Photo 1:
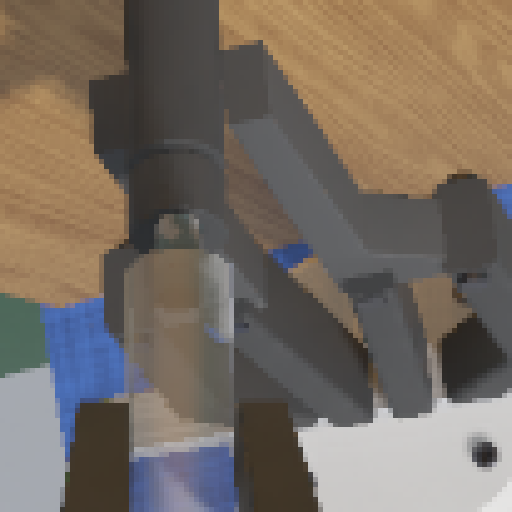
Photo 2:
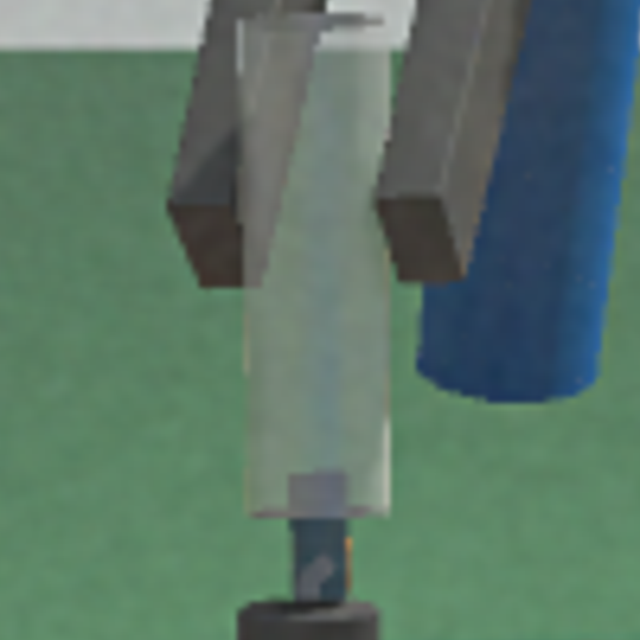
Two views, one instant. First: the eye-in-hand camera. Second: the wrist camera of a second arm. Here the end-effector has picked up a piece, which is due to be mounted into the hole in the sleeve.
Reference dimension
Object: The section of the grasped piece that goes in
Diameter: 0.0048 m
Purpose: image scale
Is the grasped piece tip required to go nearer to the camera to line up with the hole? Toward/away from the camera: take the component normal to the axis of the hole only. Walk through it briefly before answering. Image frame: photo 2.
Photo 2: tip at (320, 595), hole at (308, 606)
Photo 1: tip at (178, 224), hole at (178, 238)
Let g be the gap along the axis, d the offset away from photo 2's camera, and s the offset to the right in photo 2
s ≈ 1.0 mm
In photo 2 it looks 0.9 mm out along the axis: 0.99 g + 0.13 d = 0.9
In photo 1 it looks -1.5 mm out along the axis: 0.84 g - 0.52 d - 0.14 s = -1.5
Solving: g = 0.5 mm, d = 3.4 mm
=> yes

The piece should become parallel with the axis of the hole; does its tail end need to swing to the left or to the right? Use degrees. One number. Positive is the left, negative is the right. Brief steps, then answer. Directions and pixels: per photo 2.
Tip at (320, 595)
30 mm back along its center line: (314, 199)
If it were straight, that would be at (318, 199)
The difference has a component of 4.0 px to the left
At about 13.12 px/mm, that's 4.0 / 13.12 = 0.3 mm
Its tail end leans asin(0.3 / 30) = 1° that way, so its tip points to the right
=> -1
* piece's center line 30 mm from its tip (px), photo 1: (182, 472)
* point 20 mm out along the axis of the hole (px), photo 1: (182, 397)
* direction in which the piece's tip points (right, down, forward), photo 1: [0.00, -0.92, 0.38]
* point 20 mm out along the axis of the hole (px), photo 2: (307, 342)
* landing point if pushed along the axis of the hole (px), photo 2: (320, 600)
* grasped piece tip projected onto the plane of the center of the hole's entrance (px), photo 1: (178, 221)

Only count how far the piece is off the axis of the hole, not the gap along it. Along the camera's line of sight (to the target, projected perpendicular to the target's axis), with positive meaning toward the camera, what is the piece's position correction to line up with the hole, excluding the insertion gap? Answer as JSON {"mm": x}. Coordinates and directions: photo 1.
{"mm": -3.4}

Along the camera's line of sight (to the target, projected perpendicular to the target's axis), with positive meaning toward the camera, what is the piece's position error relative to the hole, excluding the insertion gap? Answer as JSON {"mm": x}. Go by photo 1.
{"mm": 3.4}
